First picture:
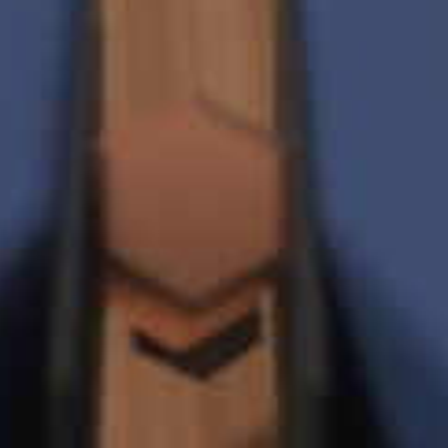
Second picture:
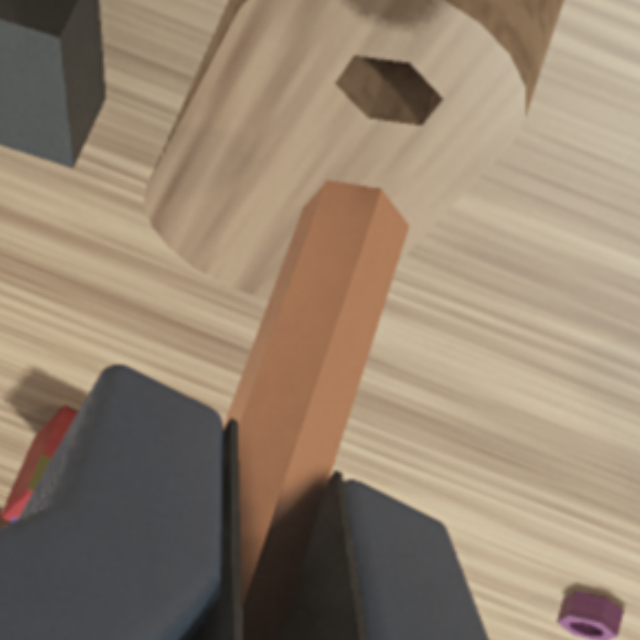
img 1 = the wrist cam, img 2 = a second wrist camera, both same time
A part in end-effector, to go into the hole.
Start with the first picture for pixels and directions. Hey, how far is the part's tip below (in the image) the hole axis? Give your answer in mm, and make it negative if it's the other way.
0.3
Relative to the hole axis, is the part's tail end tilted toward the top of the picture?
No
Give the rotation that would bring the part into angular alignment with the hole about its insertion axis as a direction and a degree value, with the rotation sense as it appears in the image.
anticlockwise 5 deg
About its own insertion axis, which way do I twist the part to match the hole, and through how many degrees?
Counterclockwise, through 5 degrees.
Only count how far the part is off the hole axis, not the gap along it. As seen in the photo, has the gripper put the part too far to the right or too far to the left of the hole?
It has put it too far to the left.
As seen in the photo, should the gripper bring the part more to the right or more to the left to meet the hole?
It should bring it more to the right.
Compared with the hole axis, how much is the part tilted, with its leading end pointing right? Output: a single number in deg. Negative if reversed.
-1
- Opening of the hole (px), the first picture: (196, 307)
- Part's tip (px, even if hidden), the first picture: (179, 274)
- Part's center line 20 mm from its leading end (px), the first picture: (183, 251)
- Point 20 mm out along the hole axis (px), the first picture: (197, 236)
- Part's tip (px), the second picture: (357, 211)
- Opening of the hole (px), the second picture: (388, 91)
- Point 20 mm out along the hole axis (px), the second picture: (308, 302)
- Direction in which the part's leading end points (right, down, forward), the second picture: [0.30, -0.80, 0.52]
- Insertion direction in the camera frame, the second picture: [0.34, -0.85, 0.40]
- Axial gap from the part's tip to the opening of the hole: 11.3 mm
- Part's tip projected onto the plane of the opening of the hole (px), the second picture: (400, 95)
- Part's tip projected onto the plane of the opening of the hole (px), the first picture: (179, 311)
